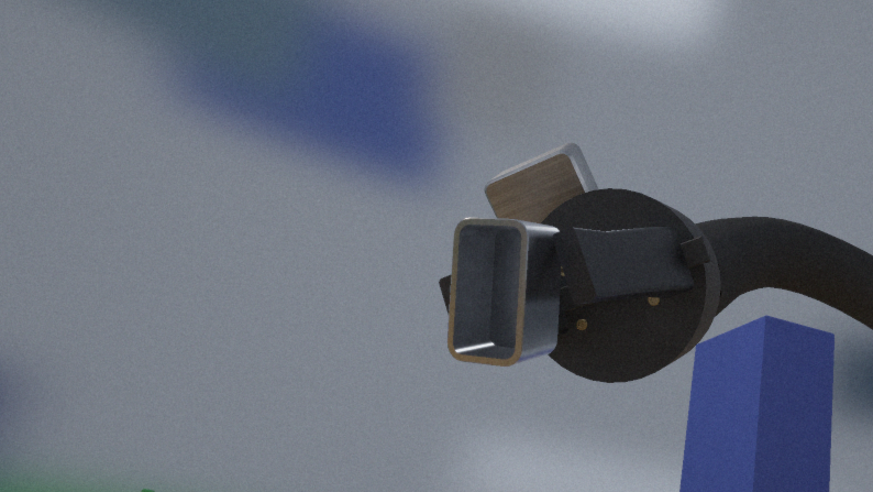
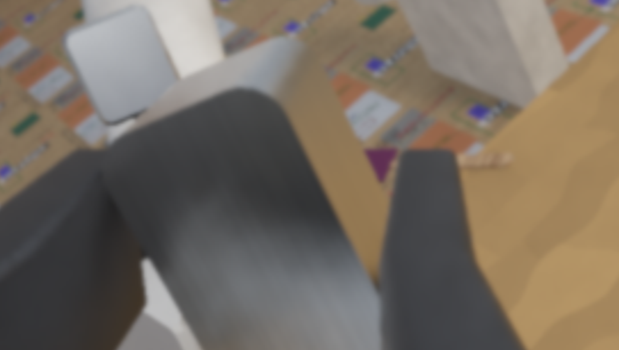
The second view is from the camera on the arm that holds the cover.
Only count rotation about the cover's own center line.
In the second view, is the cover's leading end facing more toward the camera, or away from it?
Away

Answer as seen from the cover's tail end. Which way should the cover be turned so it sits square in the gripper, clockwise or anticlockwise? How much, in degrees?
Clockwise, 23°

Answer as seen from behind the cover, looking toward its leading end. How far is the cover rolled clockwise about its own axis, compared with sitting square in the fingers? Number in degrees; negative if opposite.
-23
